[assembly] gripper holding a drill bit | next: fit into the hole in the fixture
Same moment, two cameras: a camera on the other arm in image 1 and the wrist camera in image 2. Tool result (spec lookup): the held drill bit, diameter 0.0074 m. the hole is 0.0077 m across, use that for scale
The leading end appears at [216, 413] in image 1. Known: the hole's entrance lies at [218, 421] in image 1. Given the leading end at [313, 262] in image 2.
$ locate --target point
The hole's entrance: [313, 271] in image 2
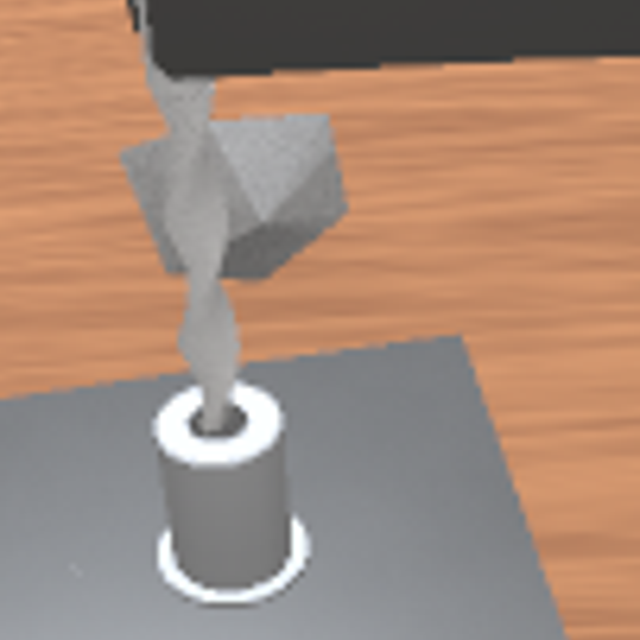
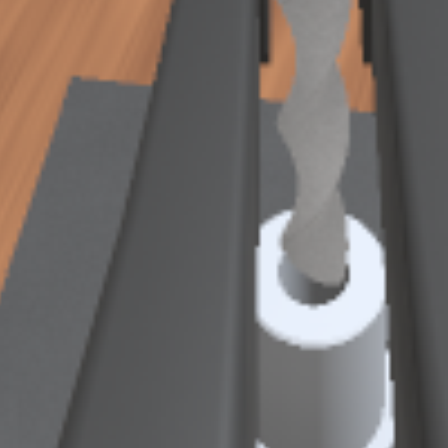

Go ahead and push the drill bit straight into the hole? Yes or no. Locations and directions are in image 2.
Yes. It's lined up and straight, so slide it straight in.
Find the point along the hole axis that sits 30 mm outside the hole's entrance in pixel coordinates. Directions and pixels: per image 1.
[196, 224]
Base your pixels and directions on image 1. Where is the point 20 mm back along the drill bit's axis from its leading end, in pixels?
[202, 285]
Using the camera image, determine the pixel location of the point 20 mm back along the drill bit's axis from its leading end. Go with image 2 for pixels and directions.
[313, 137]
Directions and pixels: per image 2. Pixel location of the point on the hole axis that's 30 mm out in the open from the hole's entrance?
[312, 78]
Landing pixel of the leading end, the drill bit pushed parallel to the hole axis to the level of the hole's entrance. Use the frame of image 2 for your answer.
[313, 270]
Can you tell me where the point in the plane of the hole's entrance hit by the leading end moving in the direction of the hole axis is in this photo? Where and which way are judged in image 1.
[217, 421]
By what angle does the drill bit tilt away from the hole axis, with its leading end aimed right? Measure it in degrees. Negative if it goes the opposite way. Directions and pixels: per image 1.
0
